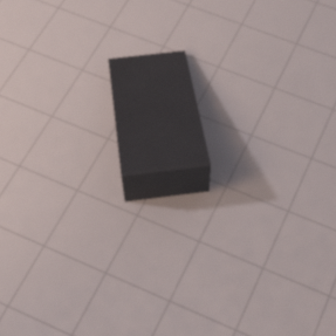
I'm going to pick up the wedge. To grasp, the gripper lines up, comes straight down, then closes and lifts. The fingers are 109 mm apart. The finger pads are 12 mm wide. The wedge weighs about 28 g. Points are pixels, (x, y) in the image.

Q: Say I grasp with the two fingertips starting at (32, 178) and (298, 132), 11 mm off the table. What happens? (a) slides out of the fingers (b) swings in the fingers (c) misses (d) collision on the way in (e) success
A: e
